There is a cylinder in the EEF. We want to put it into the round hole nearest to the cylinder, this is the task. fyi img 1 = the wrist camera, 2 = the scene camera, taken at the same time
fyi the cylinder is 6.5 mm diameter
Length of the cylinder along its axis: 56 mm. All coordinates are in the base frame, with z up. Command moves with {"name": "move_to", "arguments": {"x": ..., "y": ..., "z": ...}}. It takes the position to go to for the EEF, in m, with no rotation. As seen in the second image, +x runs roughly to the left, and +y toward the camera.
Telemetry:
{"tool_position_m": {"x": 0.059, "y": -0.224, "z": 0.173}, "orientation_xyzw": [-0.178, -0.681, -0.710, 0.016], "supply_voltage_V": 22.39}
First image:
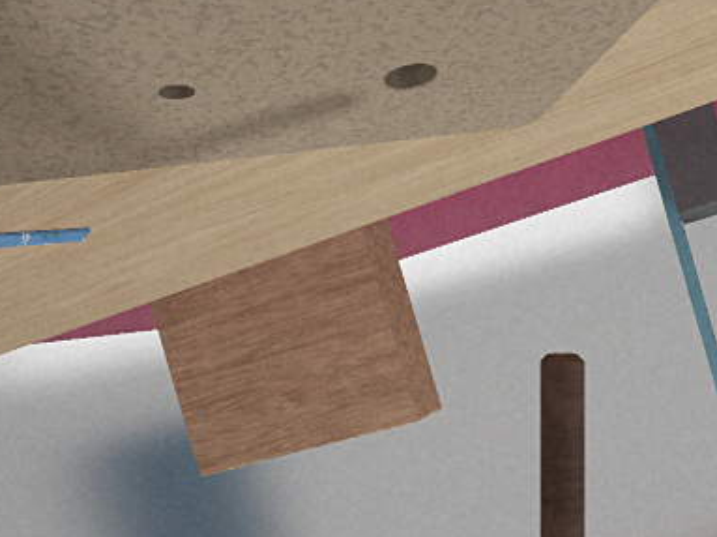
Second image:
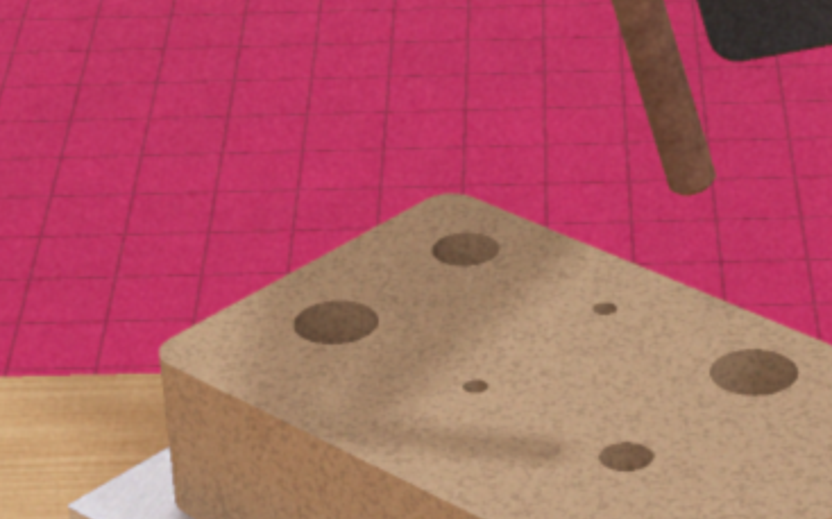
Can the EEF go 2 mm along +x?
{"name": "move_to", "arguments": {"x": 0.061, "y": -0.224, "z": 0.173}}
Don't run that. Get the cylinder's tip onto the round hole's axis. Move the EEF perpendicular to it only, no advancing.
{"name": "move_to", "arguments": {"x": 0.069, "y": -0.226, "z": 0.173}}
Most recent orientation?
[-0.178, -0.681, -0.710, 0.016]
